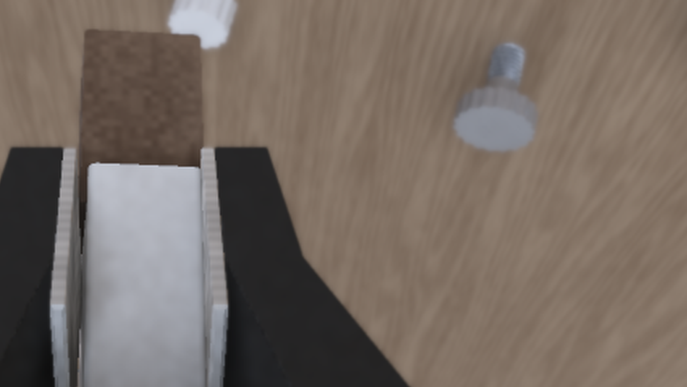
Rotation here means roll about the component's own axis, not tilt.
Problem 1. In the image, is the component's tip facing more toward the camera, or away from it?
away

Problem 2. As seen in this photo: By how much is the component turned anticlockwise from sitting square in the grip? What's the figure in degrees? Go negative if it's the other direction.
-5

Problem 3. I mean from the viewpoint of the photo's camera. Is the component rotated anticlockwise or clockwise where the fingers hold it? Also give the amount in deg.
clockwise, 5°
